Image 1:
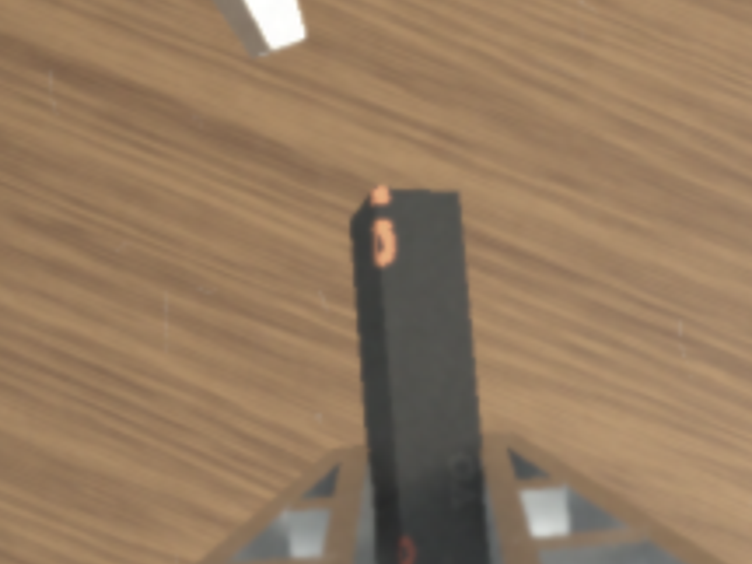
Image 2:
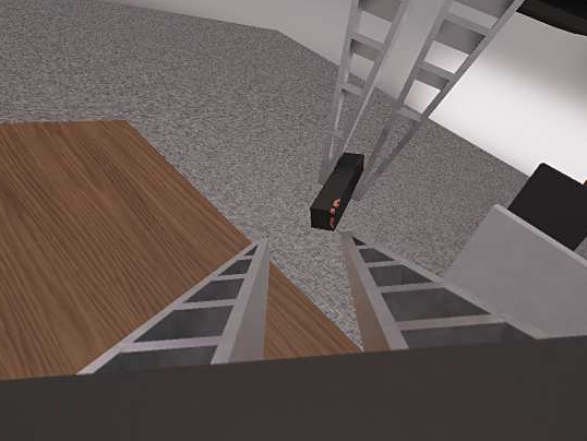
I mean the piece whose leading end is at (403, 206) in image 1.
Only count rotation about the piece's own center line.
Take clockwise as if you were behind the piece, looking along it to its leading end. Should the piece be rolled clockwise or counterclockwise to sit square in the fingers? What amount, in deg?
Counterclockwise, 21 degrees
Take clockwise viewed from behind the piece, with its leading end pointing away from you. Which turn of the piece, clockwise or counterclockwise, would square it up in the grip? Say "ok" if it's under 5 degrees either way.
Counterclockwise
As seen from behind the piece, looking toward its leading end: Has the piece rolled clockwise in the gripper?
Yes
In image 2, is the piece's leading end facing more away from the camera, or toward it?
Toward
